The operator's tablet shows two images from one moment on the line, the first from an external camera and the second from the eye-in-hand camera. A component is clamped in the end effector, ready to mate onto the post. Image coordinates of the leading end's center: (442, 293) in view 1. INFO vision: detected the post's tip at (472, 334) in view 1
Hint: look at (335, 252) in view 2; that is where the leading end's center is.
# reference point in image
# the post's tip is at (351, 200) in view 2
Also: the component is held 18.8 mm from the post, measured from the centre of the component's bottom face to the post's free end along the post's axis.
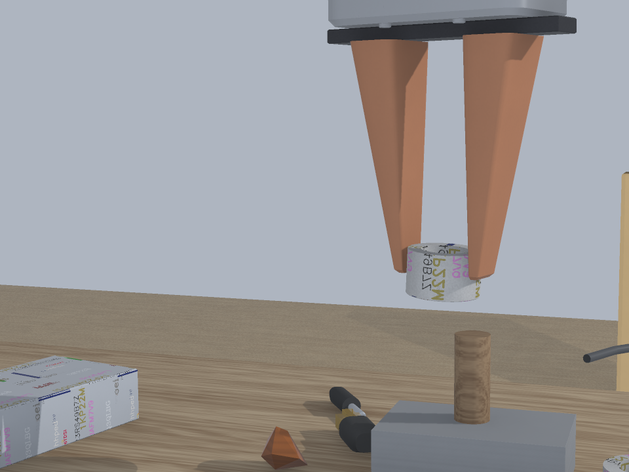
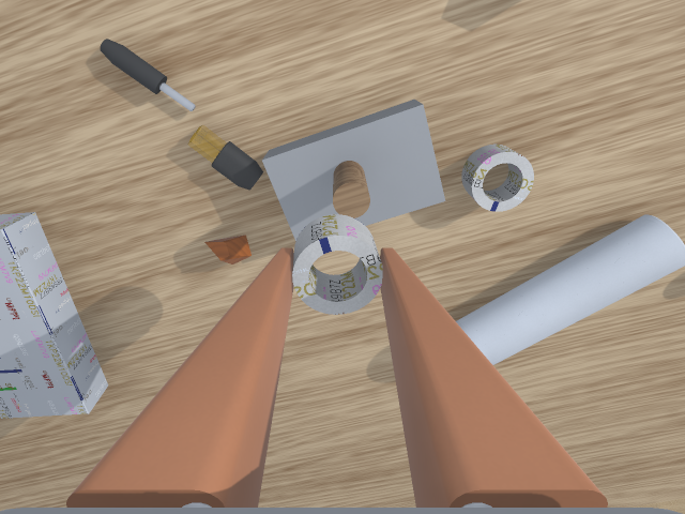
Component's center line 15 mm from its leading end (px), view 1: (444, 258)
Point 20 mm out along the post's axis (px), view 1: (473, 288)
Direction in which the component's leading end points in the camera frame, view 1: [-0.03, 0.99, 0.16]
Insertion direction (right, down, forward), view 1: [0.01, 0.99, 0.12]
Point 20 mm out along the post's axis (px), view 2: (353, 218)
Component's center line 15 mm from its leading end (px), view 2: (337, 271)
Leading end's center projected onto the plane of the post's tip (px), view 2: (335, 232)
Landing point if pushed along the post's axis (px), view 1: (442, 337)
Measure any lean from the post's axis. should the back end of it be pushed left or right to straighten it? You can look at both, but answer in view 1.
left
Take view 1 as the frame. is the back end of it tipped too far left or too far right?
right
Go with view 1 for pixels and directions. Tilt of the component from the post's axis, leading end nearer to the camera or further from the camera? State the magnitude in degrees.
Further, 2.3 degrees
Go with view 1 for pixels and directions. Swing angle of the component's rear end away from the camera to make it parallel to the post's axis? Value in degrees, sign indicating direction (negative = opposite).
2.3
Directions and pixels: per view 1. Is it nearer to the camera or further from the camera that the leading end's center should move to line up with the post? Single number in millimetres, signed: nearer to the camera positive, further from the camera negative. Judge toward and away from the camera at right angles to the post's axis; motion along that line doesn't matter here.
-9
